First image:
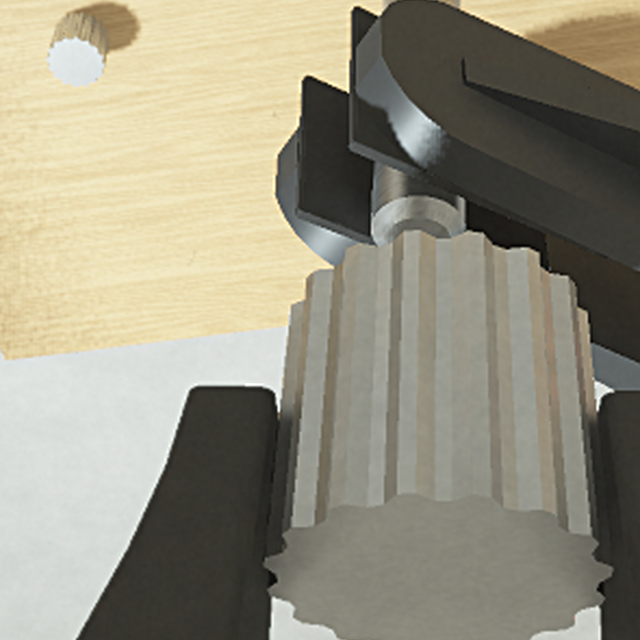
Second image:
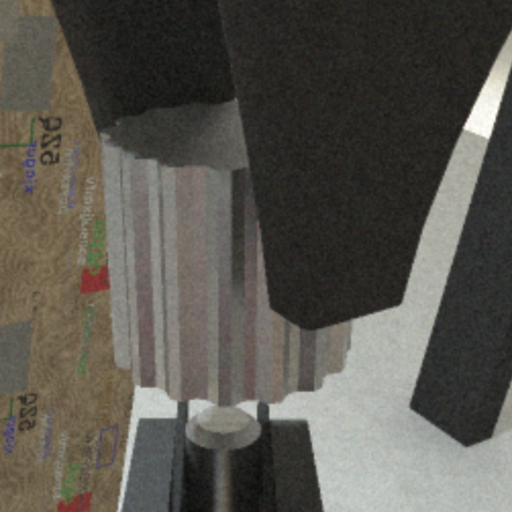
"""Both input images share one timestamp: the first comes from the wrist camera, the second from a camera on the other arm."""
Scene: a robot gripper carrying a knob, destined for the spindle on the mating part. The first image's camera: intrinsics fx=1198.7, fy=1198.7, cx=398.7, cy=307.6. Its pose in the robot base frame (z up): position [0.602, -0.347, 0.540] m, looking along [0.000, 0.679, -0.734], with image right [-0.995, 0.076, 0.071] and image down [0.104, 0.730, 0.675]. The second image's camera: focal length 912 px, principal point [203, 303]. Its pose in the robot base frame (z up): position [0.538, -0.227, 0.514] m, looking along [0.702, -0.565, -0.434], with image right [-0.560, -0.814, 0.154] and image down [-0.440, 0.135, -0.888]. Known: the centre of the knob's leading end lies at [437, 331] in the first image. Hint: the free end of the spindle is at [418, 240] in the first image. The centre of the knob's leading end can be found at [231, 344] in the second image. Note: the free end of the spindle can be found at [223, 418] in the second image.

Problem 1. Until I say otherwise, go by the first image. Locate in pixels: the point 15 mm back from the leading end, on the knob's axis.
[437, 495]
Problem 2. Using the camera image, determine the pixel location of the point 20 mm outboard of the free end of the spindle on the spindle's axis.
[415, 438]
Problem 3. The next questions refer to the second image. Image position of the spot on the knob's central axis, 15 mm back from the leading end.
[231, 202]
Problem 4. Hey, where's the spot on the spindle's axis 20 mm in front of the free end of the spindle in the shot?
[223, 243]
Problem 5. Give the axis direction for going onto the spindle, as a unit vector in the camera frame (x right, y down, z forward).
[0.00, 0.90, 0.43]
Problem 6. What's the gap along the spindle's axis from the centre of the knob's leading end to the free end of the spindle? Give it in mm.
10 mm
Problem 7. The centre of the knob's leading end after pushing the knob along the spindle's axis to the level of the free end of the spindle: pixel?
[230, 426]
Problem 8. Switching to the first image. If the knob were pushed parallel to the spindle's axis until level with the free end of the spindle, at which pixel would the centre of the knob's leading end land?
[437, 241]
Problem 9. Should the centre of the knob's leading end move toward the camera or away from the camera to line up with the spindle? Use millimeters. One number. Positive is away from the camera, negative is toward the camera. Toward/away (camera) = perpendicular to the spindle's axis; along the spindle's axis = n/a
0
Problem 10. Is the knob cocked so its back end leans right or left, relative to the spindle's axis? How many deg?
0°
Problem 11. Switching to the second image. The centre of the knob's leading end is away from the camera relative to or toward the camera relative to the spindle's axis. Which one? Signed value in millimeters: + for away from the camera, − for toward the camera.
-1
